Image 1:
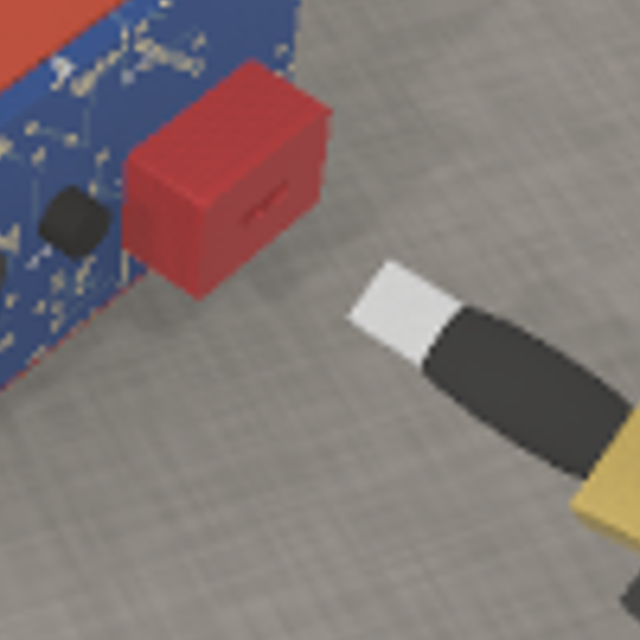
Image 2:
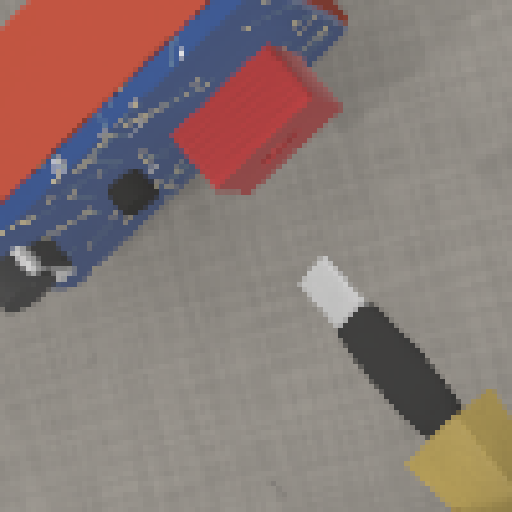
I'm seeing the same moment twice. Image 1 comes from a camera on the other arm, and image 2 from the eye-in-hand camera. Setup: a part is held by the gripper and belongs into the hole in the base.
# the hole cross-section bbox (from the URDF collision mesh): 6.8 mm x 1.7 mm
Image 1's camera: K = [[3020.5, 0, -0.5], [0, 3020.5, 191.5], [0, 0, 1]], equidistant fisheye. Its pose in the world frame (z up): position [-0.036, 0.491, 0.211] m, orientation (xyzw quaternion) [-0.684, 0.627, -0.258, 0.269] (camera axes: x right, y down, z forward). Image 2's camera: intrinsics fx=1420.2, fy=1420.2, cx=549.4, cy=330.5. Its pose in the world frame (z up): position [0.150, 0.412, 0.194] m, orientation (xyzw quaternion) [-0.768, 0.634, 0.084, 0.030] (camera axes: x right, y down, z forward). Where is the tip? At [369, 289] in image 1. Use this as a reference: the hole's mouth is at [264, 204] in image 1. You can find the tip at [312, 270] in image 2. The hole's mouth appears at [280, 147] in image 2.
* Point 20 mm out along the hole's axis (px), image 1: [441, 320]
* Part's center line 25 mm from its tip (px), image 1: [610, 444]
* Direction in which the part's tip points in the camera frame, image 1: [-0.74, -0.49, 0.46]
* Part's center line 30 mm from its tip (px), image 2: [467, 449]
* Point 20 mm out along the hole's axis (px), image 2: [378, 264]
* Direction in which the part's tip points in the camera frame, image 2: [-0.66, -0.75, 0.06]
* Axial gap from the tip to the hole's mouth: 1.59 cm
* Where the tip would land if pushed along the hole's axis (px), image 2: [232, 175]
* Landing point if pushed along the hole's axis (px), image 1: [227, 195]
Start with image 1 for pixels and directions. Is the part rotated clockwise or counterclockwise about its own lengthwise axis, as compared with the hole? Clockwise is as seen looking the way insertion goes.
Counterclockwise
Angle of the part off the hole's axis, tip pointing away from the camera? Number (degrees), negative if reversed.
-1
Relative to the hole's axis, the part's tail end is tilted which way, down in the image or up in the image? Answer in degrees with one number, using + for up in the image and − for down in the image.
1
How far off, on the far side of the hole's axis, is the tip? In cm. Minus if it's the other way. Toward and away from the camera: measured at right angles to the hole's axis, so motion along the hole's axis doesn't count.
-0.78
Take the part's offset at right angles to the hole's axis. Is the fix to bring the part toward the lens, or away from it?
Away from the lens, 7.8 mm.
